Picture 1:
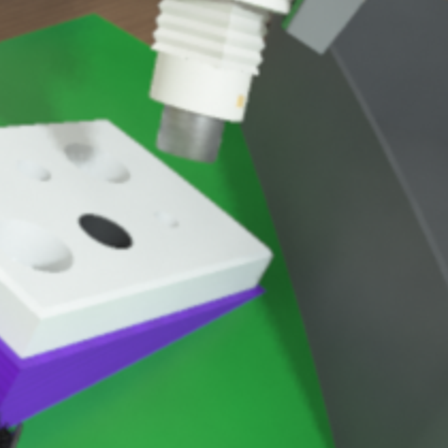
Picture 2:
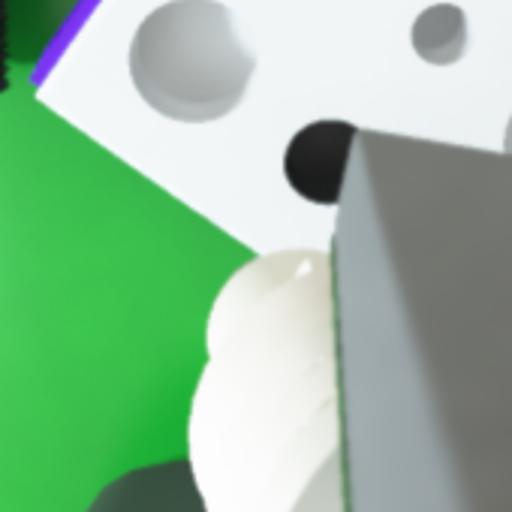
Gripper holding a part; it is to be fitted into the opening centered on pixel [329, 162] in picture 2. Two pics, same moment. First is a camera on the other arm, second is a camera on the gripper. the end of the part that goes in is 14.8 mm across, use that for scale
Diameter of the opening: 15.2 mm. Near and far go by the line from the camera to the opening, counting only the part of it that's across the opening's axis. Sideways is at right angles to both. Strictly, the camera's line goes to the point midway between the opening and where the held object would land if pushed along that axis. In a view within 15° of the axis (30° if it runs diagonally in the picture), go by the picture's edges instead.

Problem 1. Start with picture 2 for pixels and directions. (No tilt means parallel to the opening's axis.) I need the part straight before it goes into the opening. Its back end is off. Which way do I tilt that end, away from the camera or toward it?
Away from the camera.

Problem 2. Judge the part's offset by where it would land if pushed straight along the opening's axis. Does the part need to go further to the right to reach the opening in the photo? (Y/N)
Y

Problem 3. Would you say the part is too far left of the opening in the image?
Yes

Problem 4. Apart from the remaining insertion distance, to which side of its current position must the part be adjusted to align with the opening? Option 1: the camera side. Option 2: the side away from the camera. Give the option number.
1

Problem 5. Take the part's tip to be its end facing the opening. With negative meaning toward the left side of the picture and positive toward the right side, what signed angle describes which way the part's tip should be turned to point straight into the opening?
+15.1°

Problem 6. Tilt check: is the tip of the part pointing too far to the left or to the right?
left

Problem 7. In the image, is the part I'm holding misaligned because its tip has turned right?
No
